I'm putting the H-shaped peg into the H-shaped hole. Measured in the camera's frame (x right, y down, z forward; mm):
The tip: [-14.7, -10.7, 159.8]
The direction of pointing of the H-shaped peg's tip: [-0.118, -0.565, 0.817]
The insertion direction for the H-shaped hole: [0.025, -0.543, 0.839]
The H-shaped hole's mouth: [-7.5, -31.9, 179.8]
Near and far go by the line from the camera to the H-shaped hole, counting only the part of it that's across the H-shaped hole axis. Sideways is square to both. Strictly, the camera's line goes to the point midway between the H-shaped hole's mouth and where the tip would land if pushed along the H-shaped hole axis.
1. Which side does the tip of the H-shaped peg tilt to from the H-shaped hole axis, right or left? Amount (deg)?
8° left
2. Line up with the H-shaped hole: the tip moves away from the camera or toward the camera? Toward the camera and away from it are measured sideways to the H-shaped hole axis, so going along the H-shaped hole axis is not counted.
toward
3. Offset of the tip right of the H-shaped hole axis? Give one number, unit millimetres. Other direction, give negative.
-5.1
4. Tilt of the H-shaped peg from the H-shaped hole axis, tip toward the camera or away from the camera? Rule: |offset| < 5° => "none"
none
